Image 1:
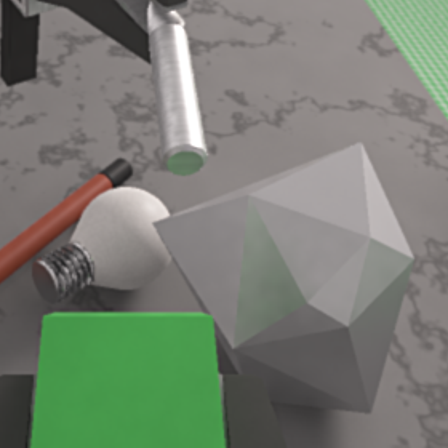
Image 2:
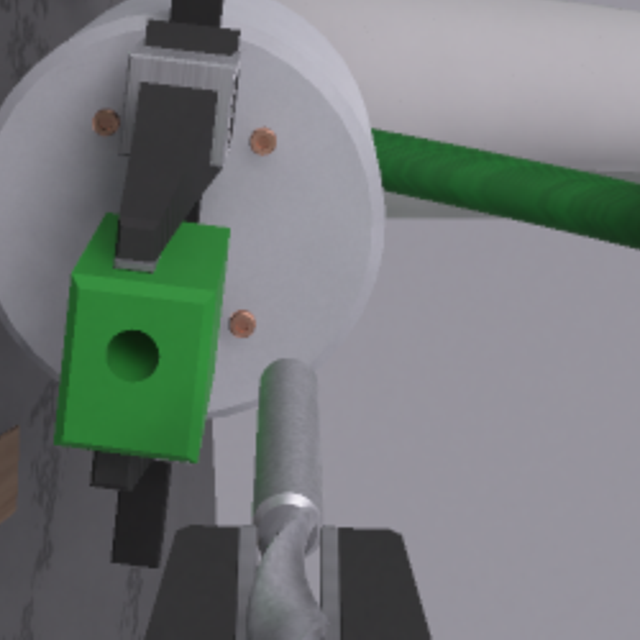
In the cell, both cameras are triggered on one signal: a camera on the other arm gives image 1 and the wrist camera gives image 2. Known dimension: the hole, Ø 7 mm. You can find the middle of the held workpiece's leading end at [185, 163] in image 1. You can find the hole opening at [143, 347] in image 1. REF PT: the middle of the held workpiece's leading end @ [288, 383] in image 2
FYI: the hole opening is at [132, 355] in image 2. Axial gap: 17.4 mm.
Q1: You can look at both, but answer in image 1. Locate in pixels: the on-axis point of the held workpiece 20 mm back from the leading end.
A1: [172, 73]
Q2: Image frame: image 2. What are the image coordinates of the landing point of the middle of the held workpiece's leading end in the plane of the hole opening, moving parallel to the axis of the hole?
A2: [291, 328]
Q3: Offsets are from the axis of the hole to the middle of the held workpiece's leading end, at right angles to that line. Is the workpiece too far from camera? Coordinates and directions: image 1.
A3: No
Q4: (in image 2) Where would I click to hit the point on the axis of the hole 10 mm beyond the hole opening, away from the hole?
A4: [121, 387]
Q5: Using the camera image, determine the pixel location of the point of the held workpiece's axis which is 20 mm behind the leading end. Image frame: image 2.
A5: [288, 474]
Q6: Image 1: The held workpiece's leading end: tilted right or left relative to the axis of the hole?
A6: Right
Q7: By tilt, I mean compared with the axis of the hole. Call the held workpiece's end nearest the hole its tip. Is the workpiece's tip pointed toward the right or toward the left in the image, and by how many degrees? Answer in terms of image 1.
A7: Toward the right, 3°
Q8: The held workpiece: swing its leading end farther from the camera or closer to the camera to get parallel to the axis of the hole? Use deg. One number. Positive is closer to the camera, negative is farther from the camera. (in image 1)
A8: 1
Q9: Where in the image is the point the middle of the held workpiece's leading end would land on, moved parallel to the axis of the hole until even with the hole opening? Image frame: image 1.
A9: [192, 261]
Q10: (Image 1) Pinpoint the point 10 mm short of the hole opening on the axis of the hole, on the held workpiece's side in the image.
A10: [142, 287]
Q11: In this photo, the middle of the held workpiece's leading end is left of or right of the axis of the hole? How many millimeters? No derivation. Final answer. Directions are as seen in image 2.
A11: 19.3 mm right
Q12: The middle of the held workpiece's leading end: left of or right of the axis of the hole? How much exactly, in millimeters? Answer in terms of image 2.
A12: 19.3 mm right
